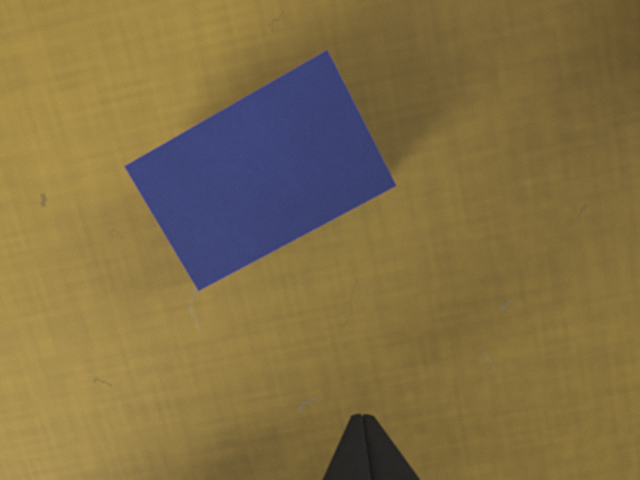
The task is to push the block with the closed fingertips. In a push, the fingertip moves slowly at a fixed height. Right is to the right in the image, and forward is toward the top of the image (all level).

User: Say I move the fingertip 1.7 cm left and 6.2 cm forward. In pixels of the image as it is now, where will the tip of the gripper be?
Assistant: (290, 171)

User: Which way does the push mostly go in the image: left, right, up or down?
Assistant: up

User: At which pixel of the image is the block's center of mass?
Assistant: (268, 175)

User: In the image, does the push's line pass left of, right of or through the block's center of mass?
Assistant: Right of it

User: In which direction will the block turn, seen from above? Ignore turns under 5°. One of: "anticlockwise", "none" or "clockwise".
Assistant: anticlockwise

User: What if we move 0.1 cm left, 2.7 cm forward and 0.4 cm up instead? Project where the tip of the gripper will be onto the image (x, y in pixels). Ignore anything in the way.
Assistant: (358, 324)
